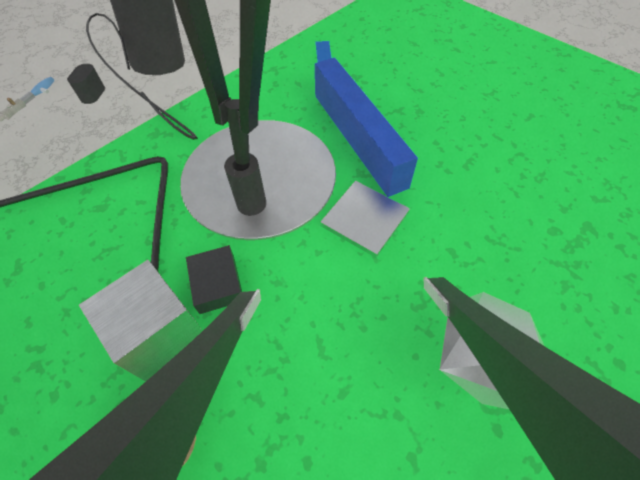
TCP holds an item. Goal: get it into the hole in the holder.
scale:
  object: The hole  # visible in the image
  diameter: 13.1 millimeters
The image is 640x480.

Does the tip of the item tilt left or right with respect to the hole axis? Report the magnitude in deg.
left, 6 degrees
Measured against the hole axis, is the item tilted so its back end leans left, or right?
right
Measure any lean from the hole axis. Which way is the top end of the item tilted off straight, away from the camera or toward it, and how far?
Away from the camera, 9 degrees
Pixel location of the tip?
[242, 160]
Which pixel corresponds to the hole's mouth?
[241, 164]
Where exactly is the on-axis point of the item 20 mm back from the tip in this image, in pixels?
[239, 136]
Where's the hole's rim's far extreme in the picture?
[239, 158]
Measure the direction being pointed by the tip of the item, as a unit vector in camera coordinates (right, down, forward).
[-0.04, 0.68, 0.73]
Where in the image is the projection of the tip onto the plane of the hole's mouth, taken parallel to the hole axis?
[243, 162]
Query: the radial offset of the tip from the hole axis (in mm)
2.2 mm
